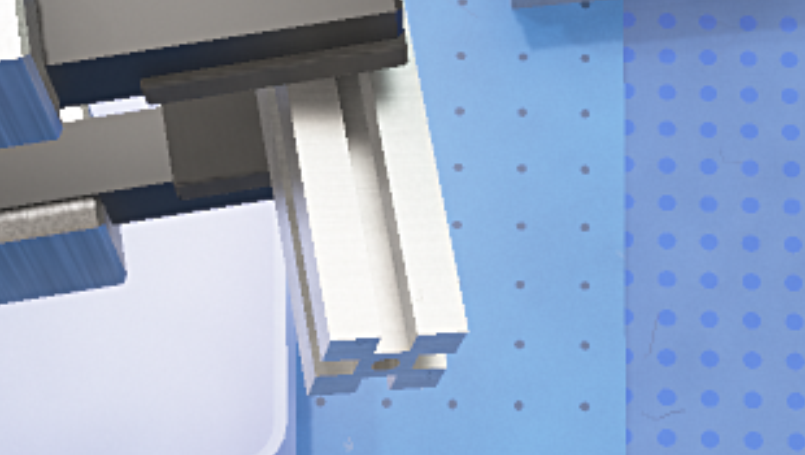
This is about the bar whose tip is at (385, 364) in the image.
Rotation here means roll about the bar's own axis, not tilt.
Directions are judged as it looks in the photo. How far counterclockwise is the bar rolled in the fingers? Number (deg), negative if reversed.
-14
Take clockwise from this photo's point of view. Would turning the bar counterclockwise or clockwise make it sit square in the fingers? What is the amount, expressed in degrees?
14 deg counterclockwise
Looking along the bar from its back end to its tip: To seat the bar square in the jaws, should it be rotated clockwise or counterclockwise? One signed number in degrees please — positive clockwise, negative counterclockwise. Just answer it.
14
